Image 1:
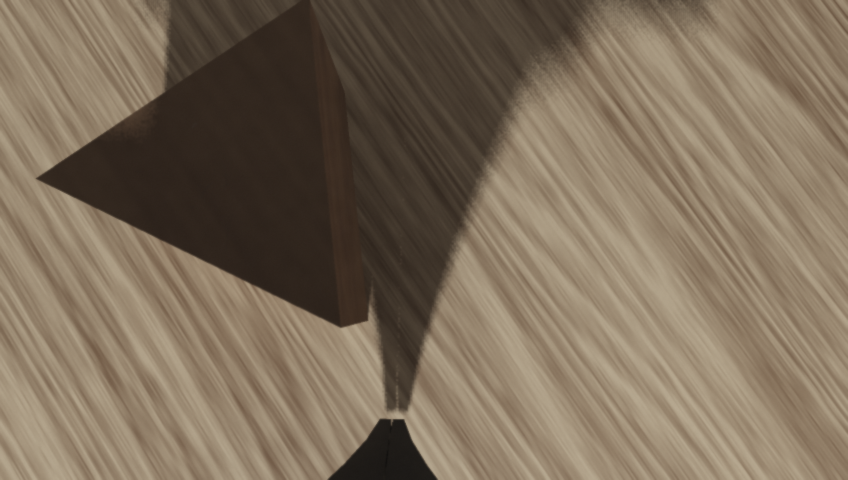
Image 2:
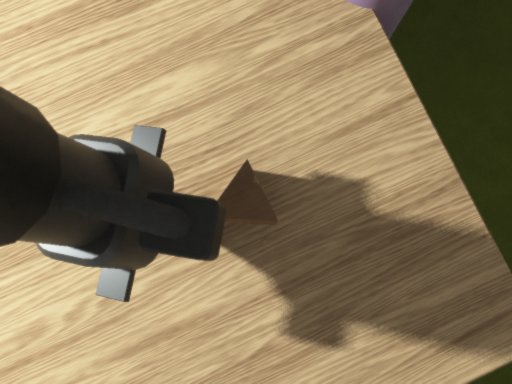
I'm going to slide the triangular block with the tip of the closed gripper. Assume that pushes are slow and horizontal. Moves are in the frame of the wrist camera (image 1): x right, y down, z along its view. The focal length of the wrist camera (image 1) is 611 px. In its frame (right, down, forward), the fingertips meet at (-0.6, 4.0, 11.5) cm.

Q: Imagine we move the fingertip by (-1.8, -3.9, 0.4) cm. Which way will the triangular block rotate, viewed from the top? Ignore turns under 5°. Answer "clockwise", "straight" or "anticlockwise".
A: anticlockwise
